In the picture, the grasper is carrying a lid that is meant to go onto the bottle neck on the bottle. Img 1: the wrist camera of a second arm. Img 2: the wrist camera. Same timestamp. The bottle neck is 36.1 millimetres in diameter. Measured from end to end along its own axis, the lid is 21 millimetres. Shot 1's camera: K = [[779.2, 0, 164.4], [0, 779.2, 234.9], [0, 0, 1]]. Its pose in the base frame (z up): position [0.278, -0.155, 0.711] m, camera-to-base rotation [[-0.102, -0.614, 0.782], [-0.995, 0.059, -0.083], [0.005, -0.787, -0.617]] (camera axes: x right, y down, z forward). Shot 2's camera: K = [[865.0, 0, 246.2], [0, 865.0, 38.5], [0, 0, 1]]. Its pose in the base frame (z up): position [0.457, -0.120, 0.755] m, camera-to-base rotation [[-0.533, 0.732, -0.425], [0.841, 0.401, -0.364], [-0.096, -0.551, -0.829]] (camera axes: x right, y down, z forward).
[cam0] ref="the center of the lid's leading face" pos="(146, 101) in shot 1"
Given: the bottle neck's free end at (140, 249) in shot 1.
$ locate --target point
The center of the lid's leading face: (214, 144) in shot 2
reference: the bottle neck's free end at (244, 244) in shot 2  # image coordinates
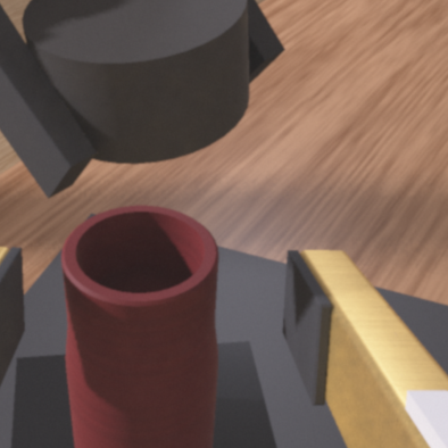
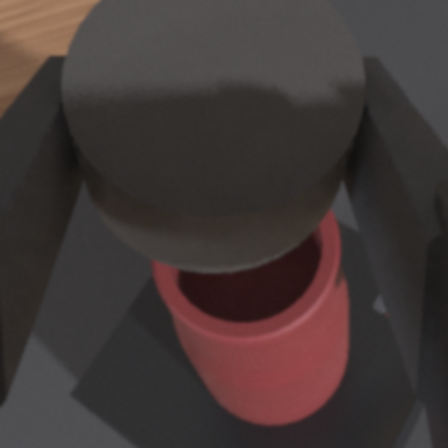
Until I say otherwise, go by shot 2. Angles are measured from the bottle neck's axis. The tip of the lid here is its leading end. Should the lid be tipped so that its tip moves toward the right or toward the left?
Its tip should move toward the right.
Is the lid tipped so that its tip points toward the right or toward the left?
Its tip points toward the left.
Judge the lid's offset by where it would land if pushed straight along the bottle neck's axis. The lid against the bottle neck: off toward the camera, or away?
away
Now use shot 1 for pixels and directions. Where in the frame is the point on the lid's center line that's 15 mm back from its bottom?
(137, 33)
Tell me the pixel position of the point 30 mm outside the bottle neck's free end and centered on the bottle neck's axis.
(138, 136)
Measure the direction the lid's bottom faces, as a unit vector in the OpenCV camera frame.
[0.09, 0.73, 0.68]
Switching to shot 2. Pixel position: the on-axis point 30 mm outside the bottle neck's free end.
(226, 177)
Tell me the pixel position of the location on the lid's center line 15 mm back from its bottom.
(214, 95)
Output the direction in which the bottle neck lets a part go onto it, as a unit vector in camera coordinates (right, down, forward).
[0.10, 0.55, 0.83]
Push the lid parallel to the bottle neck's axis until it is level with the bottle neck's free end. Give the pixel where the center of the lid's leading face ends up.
(239, 235)
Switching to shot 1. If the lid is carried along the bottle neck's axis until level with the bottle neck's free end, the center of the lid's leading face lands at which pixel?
(148, 252)
